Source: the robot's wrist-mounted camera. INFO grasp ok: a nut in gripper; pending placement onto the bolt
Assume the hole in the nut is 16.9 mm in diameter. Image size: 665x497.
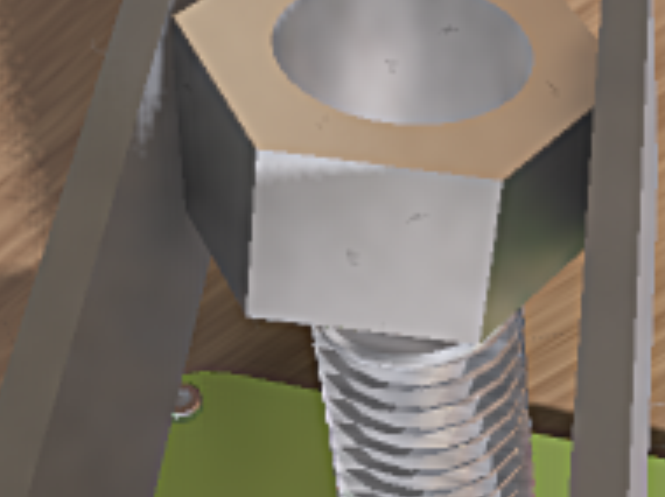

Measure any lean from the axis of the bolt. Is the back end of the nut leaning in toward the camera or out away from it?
away
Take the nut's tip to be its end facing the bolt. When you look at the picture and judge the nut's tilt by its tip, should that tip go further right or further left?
The tip should go further right.
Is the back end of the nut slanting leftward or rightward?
It slants rightward.
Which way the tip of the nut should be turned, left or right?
It should be turned to the right.
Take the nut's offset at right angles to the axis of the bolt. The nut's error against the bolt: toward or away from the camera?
Toward
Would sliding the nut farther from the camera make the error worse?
No
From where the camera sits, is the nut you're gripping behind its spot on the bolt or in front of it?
In front
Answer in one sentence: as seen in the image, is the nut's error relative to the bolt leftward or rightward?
Its error is leftward.
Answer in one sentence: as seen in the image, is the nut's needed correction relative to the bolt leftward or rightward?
Its needed correction is rightward.
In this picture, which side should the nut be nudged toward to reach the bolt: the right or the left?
It should be nudged toward the right.
